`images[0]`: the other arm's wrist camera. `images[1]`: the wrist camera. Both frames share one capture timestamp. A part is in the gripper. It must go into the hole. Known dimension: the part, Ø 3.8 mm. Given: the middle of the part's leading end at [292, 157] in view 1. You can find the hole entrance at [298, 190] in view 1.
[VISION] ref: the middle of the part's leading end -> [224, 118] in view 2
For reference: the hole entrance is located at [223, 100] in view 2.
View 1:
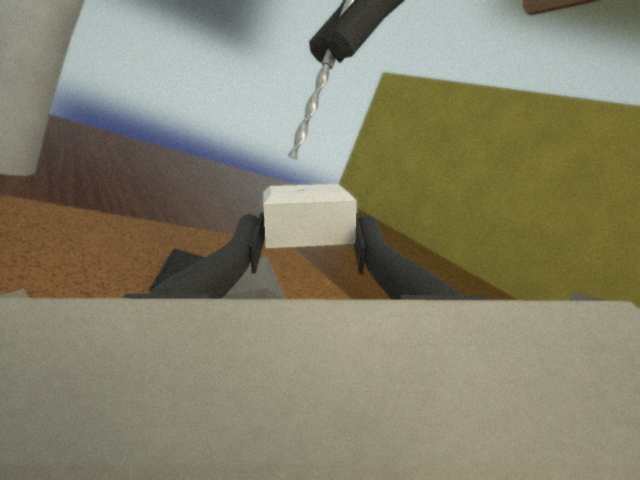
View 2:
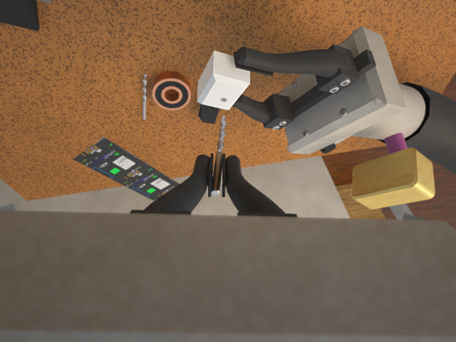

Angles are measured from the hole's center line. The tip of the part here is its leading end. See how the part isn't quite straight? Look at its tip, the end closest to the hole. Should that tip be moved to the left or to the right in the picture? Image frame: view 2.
Left

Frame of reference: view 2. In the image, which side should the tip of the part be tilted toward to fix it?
Left

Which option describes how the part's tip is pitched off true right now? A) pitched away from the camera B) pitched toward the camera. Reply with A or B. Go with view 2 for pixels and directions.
A

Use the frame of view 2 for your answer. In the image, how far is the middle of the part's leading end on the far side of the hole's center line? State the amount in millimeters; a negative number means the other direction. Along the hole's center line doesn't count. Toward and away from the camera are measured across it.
2
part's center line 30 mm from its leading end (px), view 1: [326, 68]
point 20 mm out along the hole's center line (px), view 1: [296, 126]
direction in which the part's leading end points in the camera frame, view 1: [-0.36, 0.93, 0.00]
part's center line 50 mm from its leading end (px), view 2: [216, 183]
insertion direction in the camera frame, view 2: [0.02, -0.94, 0.33]
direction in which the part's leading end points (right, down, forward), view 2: [0.06, -0.69, 0.72]
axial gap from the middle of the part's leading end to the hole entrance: 11 mm
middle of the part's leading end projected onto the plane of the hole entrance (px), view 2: [224, 102]
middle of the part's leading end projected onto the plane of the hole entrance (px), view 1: [293, 191]

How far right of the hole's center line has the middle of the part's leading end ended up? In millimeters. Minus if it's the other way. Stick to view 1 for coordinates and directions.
-2

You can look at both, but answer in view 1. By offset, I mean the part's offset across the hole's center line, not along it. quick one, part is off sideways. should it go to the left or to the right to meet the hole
to the right
